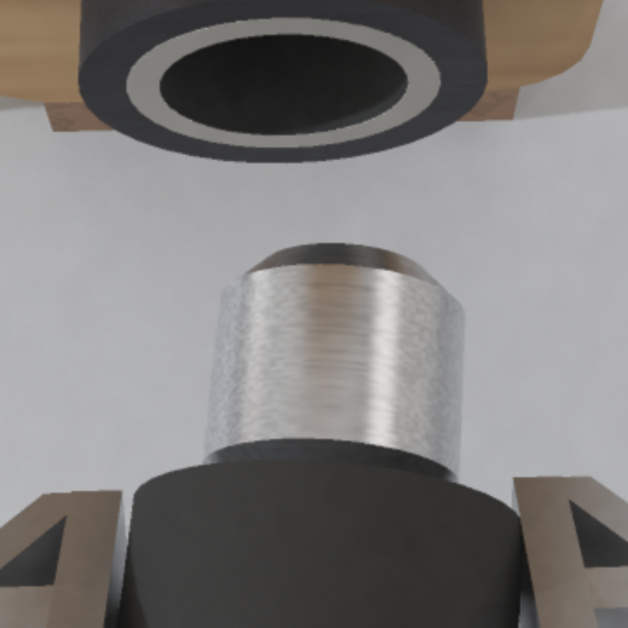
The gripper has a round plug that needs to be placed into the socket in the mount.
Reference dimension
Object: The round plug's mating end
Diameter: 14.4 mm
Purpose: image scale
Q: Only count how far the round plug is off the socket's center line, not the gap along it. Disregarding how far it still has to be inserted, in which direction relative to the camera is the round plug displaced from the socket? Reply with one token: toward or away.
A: away
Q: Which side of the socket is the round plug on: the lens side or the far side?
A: the far side
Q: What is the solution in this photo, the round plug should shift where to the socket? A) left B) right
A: A
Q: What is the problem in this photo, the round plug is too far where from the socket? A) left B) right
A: B
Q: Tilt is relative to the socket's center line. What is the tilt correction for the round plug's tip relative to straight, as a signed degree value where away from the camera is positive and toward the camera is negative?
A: -3°
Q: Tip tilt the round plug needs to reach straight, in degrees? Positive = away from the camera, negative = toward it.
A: -3°
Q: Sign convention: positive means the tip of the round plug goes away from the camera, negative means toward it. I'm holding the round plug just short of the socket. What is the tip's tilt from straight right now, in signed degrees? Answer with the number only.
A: 3
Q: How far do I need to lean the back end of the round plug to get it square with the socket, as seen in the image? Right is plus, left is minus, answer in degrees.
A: 6°
